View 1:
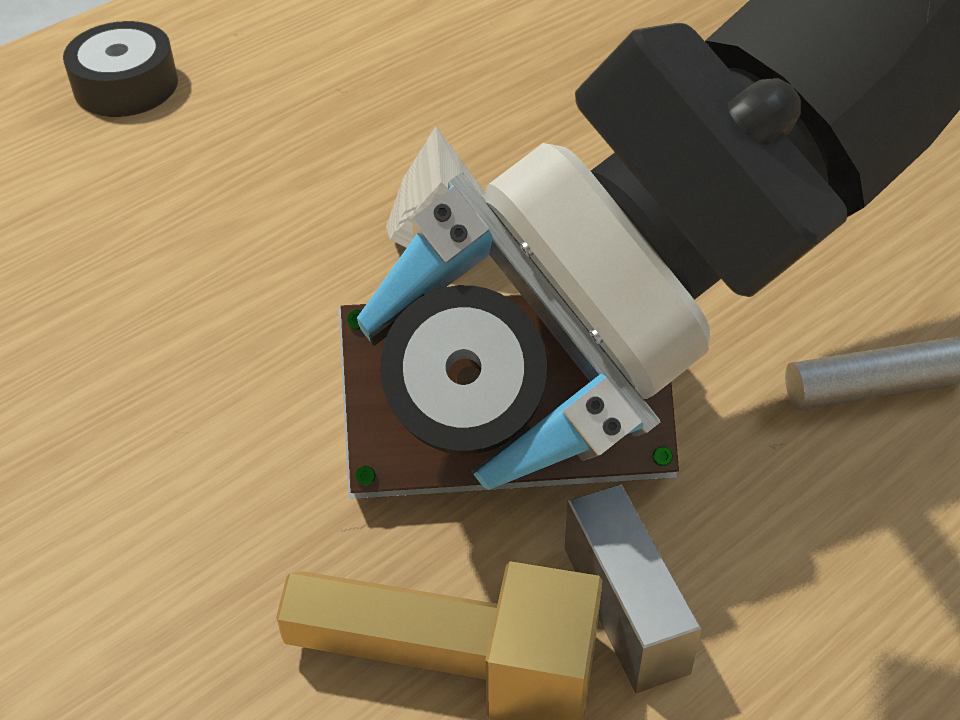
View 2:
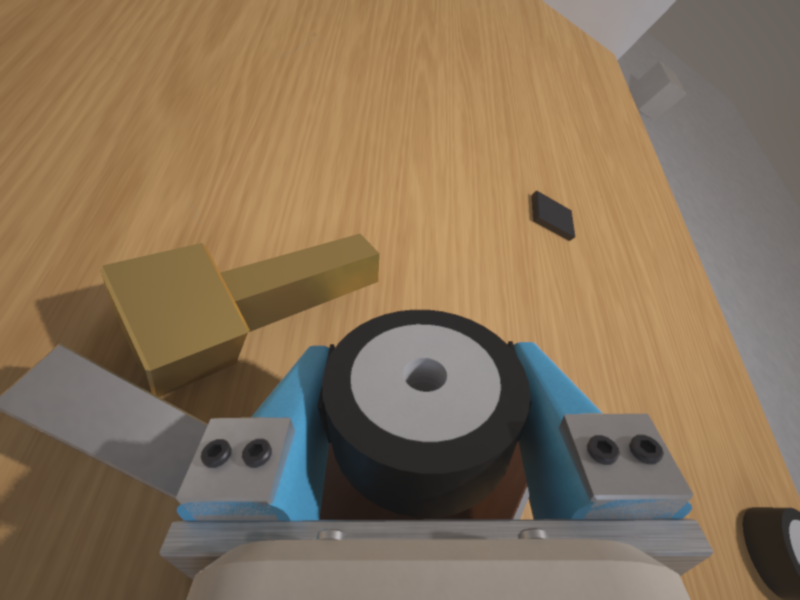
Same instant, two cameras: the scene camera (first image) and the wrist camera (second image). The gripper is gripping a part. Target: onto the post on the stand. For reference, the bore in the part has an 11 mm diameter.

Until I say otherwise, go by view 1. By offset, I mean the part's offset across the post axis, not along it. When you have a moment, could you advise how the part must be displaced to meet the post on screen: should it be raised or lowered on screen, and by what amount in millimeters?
Lowered, 1.0 mm
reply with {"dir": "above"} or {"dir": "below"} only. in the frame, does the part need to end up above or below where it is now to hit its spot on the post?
{"dir": "below"}
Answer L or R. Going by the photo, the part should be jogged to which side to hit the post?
R
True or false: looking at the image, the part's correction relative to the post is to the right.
True
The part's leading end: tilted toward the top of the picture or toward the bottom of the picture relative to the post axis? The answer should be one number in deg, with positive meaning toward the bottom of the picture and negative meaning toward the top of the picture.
1
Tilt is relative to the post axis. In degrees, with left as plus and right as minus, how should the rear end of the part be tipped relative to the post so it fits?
-3°
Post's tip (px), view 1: (469, 379)
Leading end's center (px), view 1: (465, 375)
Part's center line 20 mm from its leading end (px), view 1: (463, 367)
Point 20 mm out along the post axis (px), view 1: (471, 372)
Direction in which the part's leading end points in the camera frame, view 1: [0.02, 0.14, 0.99]
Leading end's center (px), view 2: (421, 423)
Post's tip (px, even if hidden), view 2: (415, 428)
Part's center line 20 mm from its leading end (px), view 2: (424, 377)
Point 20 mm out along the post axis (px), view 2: (414, 384)
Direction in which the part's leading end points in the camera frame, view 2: [-0.01, 0.79, 0.62]
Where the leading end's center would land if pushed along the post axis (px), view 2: (421, 426)
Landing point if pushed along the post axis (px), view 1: (465, 376)
